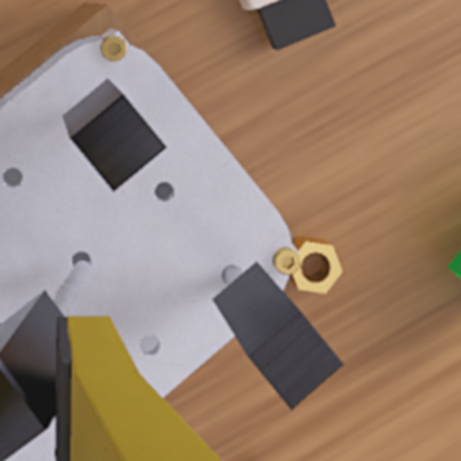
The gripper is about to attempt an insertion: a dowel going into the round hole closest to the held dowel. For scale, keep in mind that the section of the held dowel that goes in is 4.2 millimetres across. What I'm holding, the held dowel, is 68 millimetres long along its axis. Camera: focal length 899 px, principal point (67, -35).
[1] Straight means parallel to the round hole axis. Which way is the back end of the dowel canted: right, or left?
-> It's canted left.
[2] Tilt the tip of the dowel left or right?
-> Left
